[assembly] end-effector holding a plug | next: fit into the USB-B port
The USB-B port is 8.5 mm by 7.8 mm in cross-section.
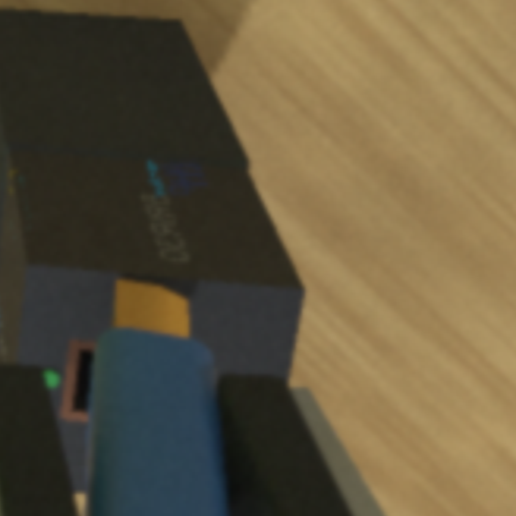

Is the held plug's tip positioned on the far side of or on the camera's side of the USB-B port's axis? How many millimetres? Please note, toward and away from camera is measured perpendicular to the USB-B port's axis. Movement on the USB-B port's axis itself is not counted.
camera's side, 9.5 mm
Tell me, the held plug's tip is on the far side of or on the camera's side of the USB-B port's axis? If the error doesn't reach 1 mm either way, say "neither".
camera's side
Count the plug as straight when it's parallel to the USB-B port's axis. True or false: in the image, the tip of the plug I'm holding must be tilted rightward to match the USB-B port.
False
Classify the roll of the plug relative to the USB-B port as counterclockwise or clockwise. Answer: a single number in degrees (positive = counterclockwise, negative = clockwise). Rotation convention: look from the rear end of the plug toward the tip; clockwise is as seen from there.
1
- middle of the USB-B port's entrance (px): [110, 383]
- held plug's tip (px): [148, 315]
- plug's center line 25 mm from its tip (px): [151, 484]
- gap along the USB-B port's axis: 2.0 mm
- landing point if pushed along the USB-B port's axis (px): [144, 303]
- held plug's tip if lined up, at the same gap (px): [113, 396]
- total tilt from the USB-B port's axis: 9°
